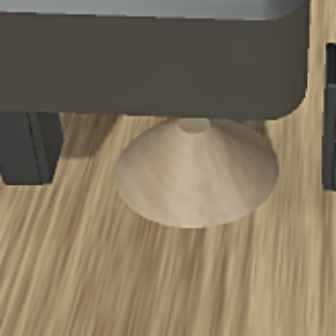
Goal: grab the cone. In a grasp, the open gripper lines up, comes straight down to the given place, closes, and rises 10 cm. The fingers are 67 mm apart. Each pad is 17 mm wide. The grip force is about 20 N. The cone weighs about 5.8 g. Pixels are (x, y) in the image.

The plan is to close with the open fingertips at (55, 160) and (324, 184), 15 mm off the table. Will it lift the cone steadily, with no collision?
No.
